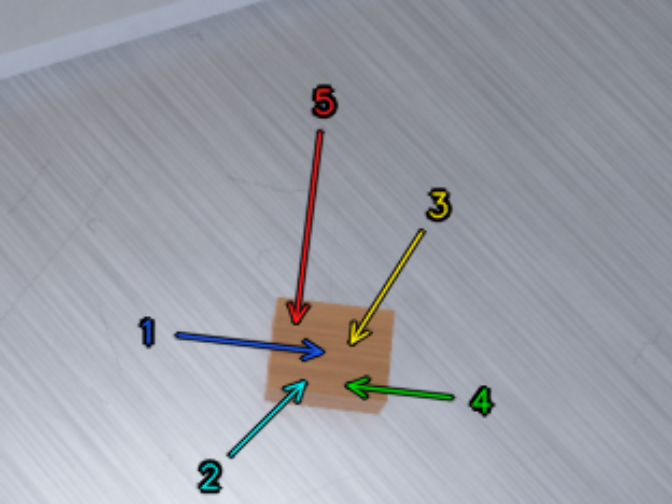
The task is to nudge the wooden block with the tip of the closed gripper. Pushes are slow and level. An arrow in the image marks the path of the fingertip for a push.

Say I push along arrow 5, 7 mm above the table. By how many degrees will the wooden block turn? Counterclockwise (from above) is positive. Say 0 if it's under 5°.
29
